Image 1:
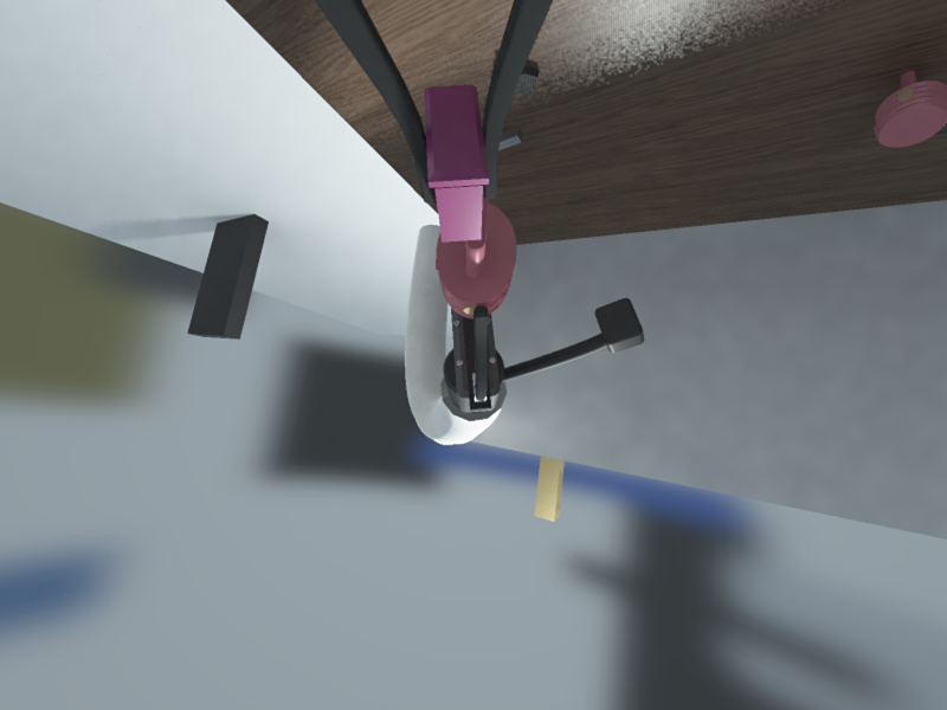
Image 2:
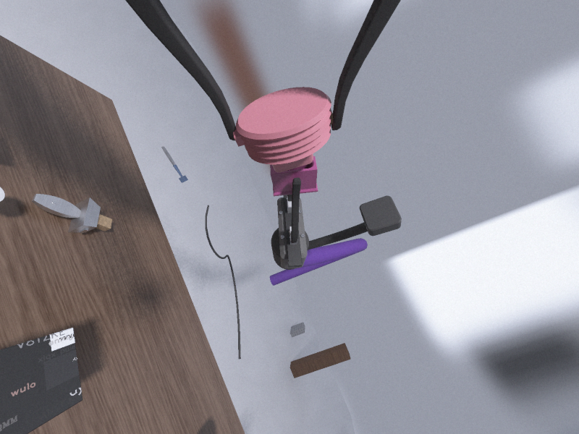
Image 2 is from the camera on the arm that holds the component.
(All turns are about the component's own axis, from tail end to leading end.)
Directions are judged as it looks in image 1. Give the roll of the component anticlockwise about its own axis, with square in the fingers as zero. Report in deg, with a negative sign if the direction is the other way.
-9
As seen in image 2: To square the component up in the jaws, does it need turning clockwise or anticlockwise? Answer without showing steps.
clockwise
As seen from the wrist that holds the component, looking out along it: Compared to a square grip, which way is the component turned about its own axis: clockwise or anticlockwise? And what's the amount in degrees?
9° anticlockwise
